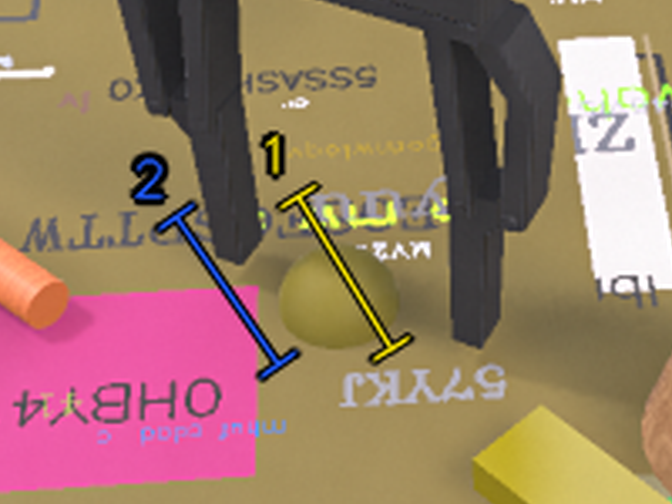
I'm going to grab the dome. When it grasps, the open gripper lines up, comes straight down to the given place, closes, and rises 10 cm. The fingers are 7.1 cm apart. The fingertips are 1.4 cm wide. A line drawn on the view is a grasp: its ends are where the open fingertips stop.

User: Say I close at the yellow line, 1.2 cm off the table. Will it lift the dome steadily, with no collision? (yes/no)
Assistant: no
